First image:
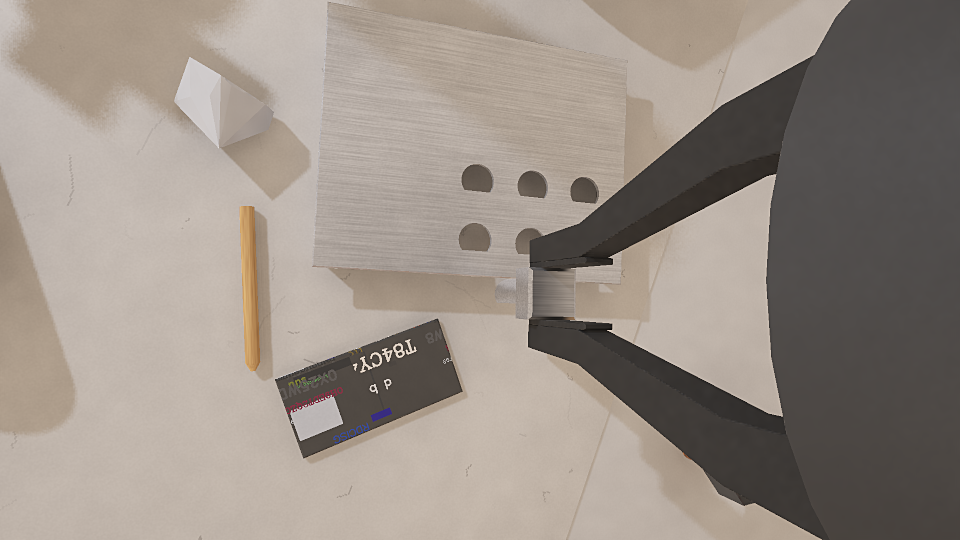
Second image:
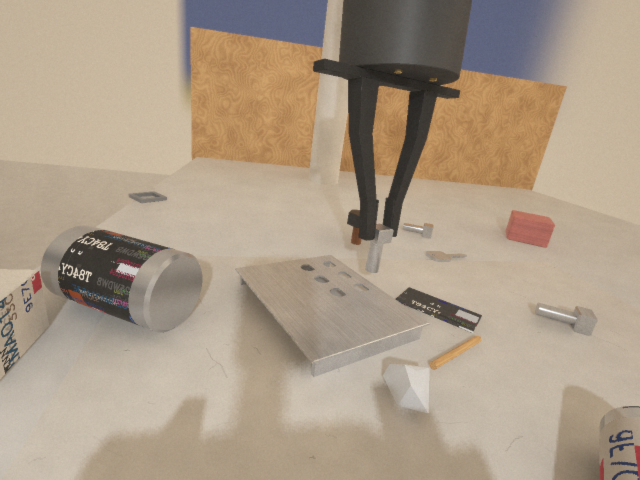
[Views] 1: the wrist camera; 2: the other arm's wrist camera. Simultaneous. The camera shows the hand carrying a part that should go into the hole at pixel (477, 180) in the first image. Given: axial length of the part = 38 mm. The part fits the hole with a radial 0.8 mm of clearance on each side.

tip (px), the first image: x=509, y=294
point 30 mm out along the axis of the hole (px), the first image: x=505, y=162
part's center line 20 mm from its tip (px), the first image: x=530, y=294
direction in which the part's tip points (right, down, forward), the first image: [-0.30, 0.04, 0.95]
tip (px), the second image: x=371, y=270
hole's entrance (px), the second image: x=338, y=292
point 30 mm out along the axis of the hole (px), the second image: x=343, y=254
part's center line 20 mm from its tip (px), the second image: x=376, y=247
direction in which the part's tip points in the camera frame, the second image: [-0.12, 0.93, 0.34]
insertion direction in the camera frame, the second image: [-0.12, 0.93, 0.34]
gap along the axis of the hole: 6 mm
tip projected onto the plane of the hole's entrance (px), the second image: x=370, y=276
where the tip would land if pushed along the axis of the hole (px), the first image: x=503, y=294
